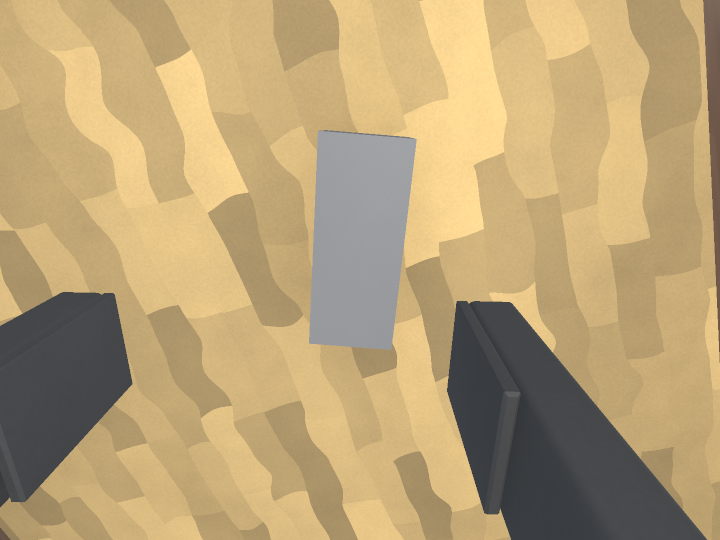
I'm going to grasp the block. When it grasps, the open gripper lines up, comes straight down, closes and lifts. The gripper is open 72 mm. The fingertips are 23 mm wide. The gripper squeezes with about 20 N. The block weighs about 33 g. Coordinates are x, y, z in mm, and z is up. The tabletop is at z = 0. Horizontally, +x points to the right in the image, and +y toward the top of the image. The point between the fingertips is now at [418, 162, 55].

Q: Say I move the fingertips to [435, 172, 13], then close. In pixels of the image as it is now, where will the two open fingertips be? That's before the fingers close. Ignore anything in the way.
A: [248, 245] and [480, 250]

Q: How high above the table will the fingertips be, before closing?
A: 13 mm

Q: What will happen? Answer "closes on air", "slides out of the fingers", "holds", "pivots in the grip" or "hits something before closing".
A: holds
